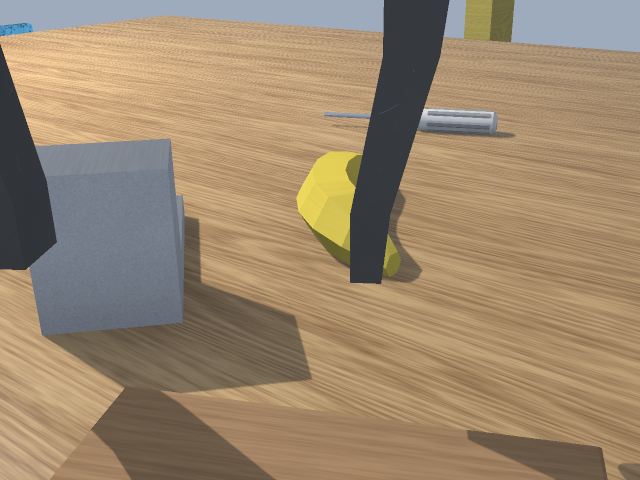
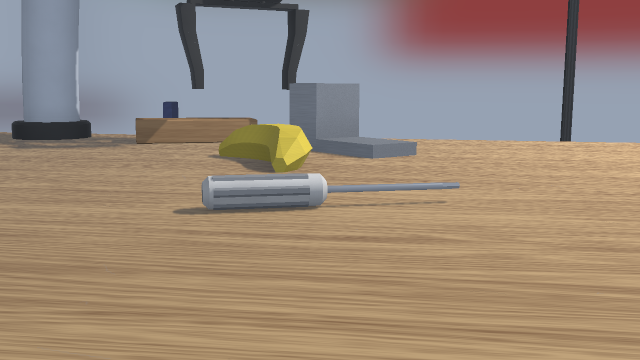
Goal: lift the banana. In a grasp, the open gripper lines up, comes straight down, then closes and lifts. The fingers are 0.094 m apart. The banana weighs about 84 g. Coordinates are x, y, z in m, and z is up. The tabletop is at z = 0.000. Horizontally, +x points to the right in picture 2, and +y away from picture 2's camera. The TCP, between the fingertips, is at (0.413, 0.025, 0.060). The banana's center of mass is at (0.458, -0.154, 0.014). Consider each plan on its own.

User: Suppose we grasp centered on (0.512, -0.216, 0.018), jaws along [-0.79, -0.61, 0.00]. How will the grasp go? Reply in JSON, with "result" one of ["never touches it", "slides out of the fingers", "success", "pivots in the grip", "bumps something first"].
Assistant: {"result": "never touches it"}

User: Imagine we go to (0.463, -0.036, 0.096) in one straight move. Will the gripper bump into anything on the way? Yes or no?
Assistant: No

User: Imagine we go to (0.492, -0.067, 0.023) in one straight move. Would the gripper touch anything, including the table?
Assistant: Yes

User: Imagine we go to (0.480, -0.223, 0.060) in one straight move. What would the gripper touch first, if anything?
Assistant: The stepped solid steel block

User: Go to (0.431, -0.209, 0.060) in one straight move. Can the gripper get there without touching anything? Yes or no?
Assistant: No
